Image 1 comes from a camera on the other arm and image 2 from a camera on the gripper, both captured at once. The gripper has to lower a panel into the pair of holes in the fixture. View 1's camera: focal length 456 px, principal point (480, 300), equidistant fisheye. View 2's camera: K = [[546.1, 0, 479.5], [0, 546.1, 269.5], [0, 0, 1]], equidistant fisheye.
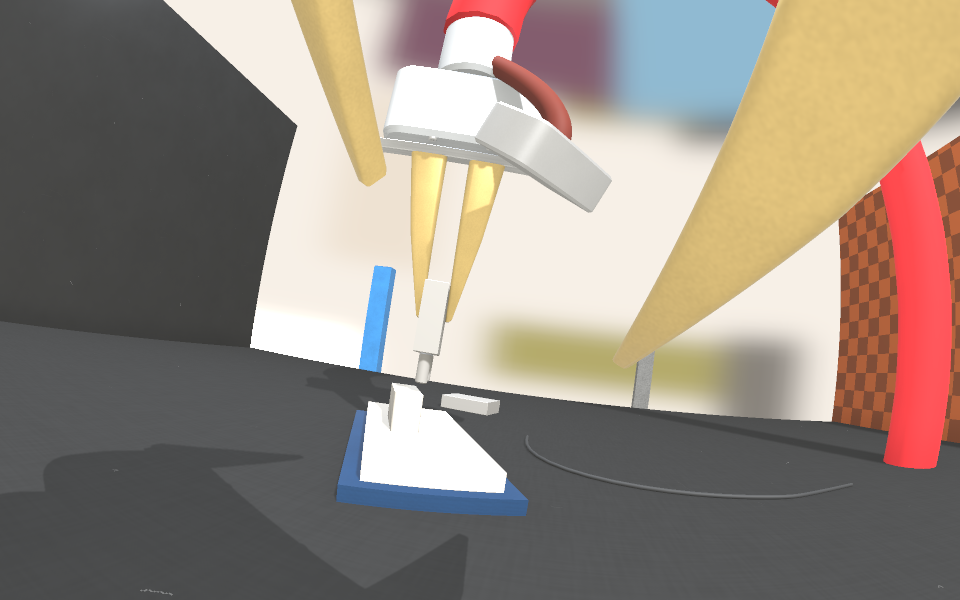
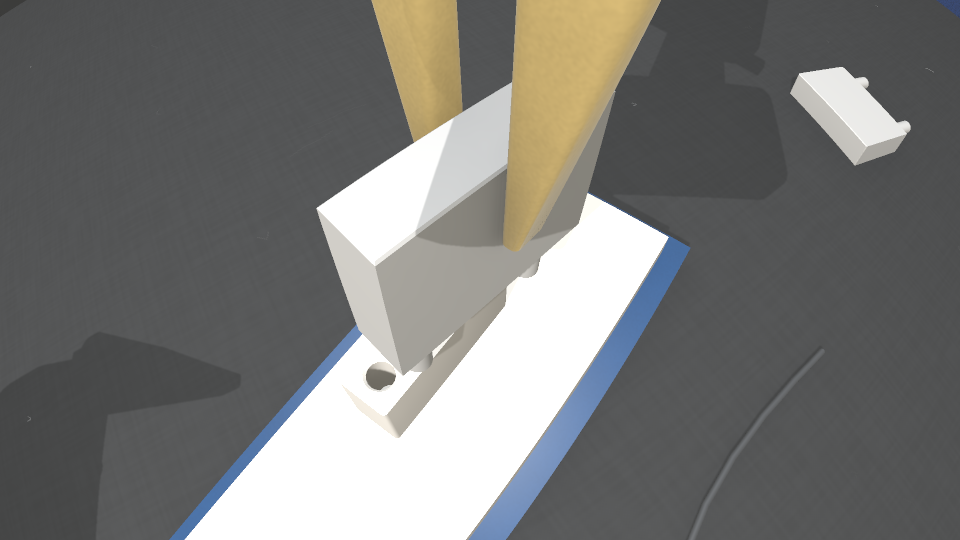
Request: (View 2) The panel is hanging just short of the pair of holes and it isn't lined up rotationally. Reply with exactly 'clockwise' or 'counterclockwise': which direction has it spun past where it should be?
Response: clockwise
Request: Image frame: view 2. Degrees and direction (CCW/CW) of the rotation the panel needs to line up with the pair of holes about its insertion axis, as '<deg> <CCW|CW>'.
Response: 9 CCW
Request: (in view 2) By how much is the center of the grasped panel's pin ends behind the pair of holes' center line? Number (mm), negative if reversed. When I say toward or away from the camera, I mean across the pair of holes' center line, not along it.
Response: -1.6
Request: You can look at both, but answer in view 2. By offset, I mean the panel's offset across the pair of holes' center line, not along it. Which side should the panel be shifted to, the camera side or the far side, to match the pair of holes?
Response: The far side, 1.6 mm.
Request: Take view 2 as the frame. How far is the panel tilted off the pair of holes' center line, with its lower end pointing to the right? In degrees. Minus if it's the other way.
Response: -2
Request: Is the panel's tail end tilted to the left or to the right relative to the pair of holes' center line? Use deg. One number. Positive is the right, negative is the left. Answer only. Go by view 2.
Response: 2
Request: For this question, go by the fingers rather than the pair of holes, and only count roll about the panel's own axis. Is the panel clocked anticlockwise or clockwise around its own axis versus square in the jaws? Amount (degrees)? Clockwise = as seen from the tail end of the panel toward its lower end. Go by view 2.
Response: clockwise, 3°
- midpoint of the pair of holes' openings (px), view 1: (406, 388)
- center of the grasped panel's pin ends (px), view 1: (422, 381)
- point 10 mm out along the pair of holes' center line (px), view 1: (408, 370)
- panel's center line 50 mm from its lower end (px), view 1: (437, 293)
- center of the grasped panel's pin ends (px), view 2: (474, 311)
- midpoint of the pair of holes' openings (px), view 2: (426, 320)
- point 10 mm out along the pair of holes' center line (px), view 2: (422, 299)
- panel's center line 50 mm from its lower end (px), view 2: (481, 153)
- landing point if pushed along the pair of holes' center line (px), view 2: (474, 320)
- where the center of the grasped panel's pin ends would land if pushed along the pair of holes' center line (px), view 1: (421, 389)
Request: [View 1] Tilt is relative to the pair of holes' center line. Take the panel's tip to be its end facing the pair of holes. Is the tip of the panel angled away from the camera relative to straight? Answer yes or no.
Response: no
